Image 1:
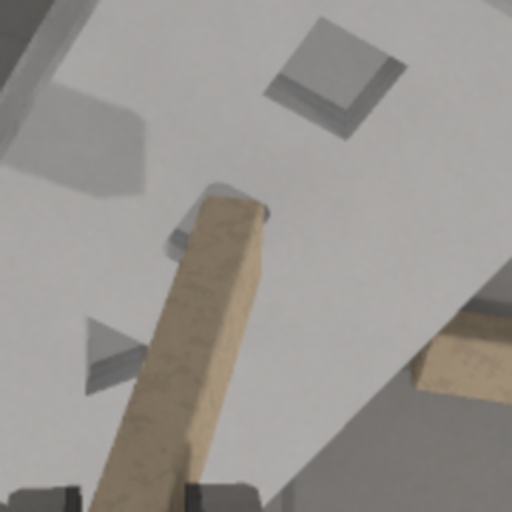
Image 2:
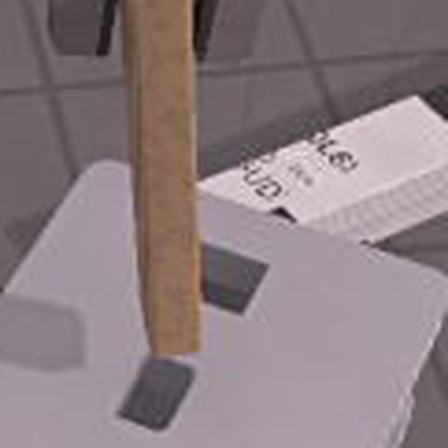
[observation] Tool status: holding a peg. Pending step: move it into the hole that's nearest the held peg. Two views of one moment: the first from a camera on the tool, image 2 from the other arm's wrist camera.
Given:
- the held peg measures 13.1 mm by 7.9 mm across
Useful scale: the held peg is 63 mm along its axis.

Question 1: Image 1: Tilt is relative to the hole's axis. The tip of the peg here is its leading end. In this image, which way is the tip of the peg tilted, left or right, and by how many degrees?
Right, 8 degrees

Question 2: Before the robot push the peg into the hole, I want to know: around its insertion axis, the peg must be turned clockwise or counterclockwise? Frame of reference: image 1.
Clockwise

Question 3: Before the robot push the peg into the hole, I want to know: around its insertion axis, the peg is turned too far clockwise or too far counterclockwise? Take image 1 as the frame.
Too far counterclockwise

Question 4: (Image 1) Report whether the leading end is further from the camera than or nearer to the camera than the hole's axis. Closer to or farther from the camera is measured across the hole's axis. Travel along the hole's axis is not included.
Nearer

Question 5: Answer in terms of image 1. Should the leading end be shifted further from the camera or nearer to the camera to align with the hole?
Further

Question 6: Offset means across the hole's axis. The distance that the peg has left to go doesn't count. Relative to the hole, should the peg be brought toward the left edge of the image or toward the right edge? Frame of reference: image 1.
It should be brought toward the left edge.

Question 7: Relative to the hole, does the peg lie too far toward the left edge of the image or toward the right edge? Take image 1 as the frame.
It lies too far toward the right edge.
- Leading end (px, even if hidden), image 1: (233, 236)
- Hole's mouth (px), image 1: (215, 231)
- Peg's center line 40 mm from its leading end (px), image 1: (166, 438)
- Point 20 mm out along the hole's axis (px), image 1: (207, 324)
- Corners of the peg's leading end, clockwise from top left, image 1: (209, 197), (258, 202), (256, 275), (208, 269)
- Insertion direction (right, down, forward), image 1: [0.13, -0.68, 0.72]
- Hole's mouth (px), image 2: (153, 391)
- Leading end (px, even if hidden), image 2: (171, 329)
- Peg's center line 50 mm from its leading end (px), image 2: (156, 51)
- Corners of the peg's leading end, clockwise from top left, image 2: (145, 305), (185, 299), (197, 352), (156, 359)
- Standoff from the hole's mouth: 8.1 mm
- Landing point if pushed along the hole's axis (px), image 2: (165, 365)
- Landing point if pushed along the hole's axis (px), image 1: (235, 200)
